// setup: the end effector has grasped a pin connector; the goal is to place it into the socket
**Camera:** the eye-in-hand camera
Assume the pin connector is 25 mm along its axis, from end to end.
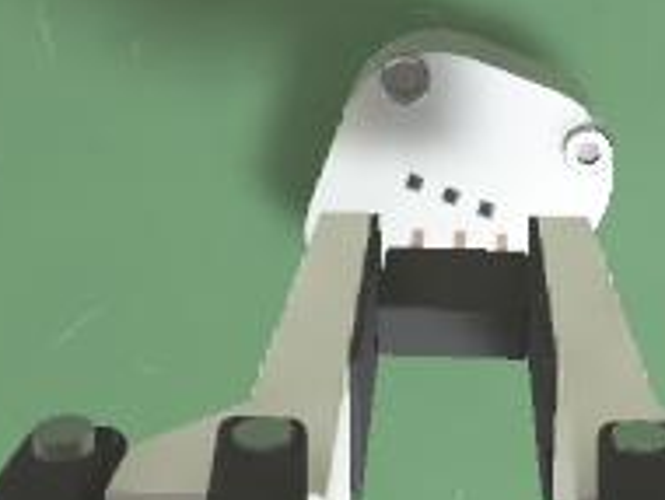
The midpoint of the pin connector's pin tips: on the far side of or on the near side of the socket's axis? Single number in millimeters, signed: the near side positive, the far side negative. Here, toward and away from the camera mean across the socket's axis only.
-1
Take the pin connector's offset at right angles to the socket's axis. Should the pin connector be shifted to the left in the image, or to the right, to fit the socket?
It should be shifted to the left.
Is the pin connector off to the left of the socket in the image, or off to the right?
It's off to the right.
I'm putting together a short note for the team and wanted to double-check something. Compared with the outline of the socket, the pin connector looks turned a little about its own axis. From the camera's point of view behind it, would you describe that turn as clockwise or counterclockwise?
Counterclockwise
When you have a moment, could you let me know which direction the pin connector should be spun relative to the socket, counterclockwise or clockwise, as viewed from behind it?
Clockwise
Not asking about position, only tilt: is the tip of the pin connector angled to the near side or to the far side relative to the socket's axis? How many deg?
Near side, 1 degree
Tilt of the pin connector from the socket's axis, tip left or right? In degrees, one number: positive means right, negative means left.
2
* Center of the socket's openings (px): [450, 196]
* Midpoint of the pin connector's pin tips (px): [460, 236]
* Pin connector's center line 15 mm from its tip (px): [454, 290]
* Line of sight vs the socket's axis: 21 degrees
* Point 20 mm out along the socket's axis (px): [447, 258]
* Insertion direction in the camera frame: [0.02, -0.34, 0.94]
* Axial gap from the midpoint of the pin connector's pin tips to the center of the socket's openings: 12 mm
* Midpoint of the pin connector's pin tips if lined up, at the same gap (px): [448, 231]
